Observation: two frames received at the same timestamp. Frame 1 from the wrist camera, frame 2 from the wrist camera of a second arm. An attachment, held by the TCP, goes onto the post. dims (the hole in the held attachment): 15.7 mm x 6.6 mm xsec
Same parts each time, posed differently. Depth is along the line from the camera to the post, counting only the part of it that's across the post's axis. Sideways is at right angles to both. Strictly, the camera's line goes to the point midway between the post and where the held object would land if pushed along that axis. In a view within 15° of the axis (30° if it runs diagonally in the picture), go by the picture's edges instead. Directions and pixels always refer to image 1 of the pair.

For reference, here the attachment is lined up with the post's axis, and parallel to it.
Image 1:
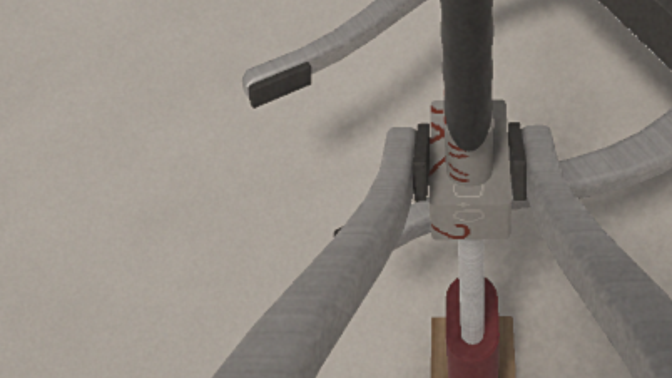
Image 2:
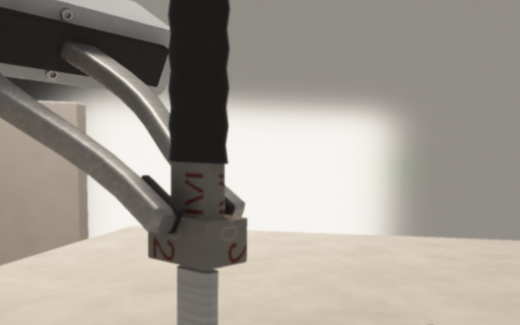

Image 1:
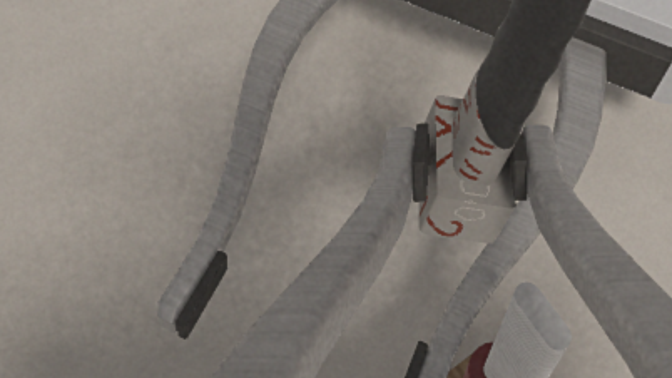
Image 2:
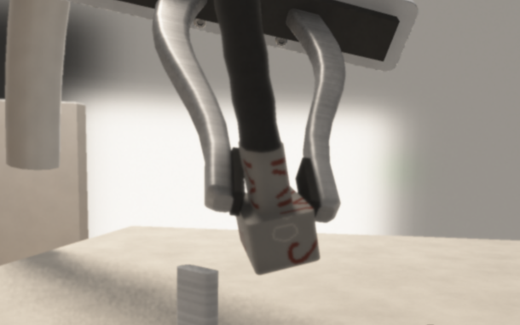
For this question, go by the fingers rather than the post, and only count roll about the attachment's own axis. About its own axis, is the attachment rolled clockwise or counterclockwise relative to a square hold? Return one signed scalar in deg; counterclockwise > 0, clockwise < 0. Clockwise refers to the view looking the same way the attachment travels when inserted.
2
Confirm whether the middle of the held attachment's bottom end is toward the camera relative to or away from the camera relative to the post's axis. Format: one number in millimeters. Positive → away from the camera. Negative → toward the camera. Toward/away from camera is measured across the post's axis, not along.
14.7
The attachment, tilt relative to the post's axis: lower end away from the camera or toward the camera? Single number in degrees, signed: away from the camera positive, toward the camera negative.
-14
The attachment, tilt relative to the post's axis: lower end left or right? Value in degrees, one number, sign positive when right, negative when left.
-8
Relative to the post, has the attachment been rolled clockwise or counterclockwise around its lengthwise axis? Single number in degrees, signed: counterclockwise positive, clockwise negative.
-37
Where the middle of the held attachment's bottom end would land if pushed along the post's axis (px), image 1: (451, 204)

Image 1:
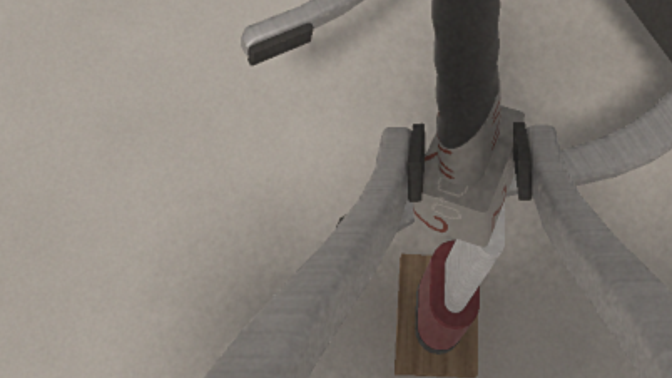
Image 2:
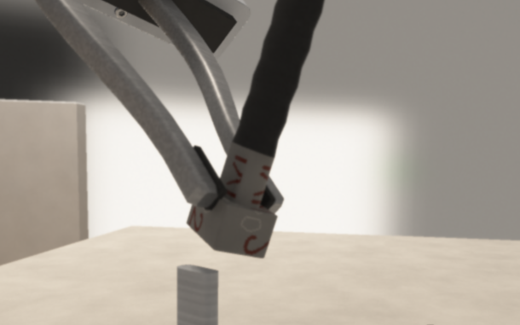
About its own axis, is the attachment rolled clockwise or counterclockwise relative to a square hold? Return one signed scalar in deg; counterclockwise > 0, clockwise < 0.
-21
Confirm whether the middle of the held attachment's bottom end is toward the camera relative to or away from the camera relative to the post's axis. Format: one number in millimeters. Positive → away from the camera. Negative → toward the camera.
1.1
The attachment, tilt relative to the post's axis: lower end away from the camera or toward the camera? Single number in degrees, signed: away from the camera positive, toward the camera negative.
-8
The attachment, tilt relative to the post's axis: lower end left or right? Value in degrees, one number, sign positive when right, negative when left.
15
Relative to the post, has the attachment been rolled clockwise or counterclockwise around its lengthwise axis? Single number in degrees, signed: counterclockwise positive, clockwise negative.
-21
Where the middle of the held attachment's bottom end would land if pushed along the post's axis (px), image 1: (464, 198)

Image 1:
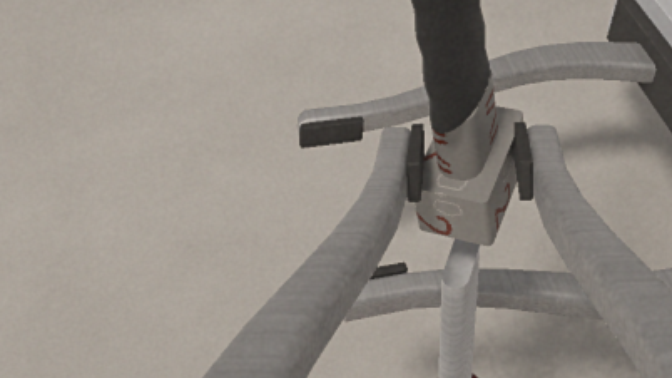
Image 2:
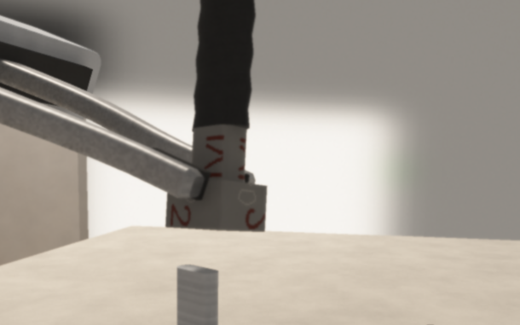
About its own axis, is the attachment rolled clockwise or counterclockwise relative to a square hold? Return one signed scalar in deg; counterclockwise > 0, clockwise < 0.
-20
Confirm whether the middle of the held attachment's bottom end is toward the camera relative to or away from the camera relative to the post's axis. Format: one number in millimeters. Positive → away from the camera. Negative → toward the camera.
7.1
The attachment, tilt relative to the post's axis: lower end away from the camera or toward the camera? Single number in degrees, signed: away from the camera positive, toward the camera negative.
2
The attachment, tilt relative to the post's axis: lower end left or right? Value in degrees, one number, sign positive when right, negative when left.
8
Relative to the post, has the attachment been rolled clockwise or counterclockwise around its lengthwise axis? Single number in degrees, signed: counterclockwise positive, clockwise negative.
-5
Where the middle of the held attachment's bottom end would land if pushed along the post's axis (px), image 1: (472, 231)

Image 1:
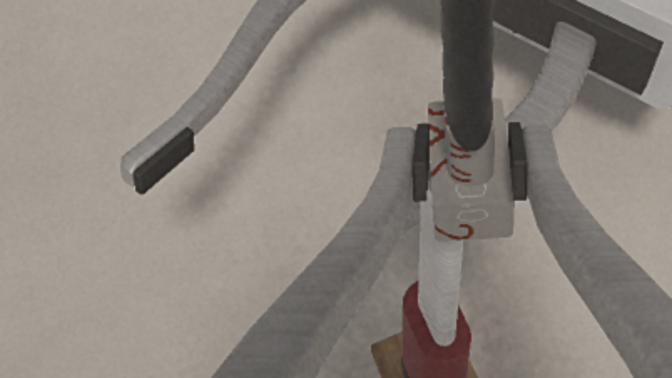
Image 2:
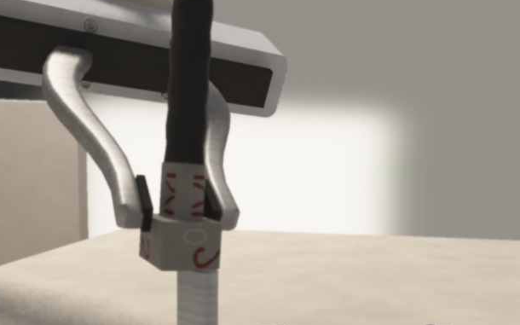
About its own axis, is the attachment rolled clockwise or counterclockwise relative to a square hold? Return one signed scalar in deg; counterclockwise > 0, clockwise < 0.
3
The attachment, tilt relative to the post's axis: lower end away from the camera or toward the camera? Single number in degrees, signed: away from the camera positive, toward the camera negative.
2
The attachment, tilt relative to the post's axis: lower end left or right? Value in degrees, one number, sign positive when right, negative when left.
3
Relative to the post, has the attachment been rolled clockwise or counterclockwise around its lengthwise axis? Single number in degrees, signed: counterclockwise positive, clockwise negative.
-22
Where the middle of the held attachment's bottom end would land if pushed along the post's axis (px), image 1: (469, 191)
